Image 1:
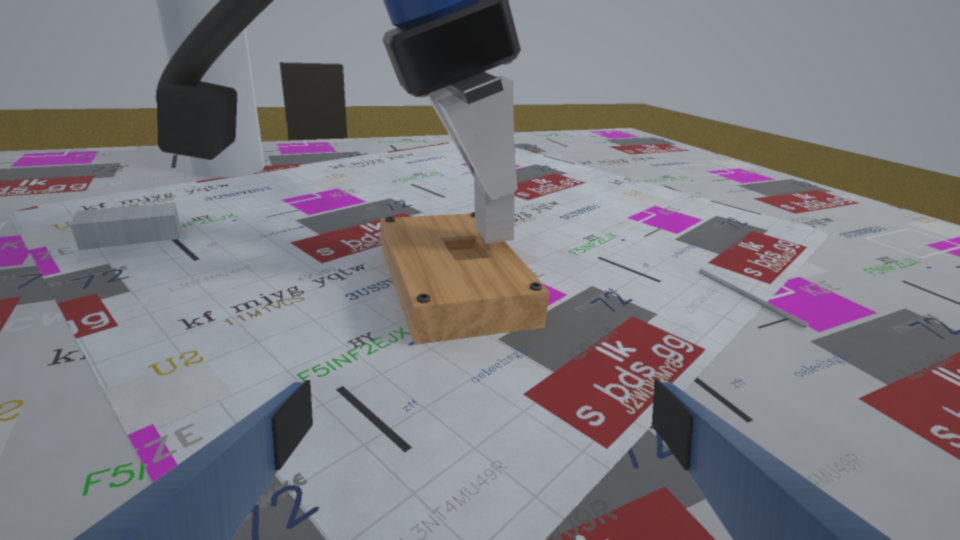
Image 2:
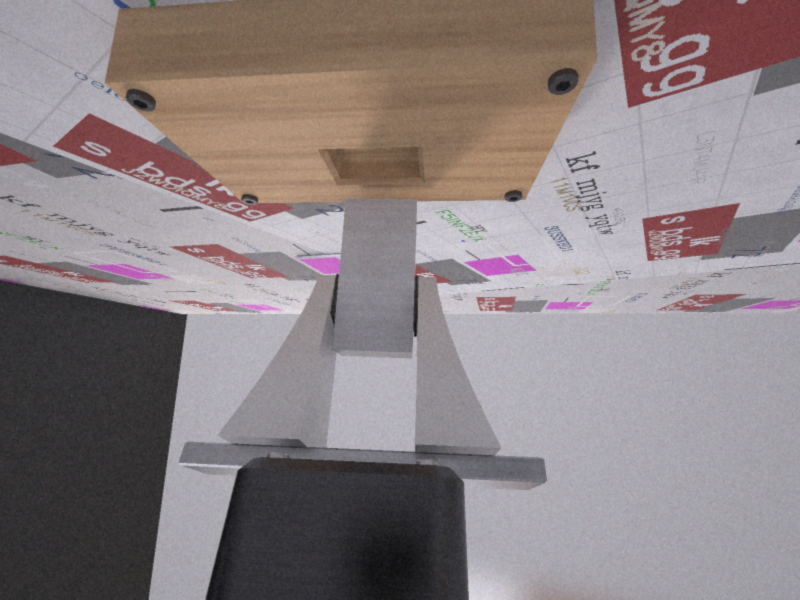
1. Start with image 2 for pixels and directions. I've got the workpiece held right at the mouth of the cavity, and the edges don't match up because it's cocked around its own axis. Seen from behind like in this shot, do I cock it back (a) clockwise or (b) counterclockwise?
b
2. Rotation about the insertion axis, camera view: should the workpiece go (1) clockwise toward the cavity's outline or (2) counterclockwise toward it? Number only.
2
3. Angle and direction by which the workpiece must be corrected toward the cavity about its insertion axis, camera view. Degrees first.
3° counterclockwise
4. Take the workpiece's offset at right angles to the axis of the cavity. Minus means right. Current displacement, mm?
-3 mm
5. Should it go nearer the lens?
Yes
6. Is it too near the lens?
No
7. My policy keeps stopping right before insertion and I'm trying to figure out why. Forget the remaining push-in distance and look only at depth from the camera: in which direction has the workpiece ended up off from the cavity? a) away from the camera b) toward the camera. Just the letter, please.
a
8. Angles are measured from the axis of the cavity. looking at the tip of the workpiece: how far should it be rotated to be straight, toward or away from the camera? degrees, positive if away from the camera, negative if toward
-5°
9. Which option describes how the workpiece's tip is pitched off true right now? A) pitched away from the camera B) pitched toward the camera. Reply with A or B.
A
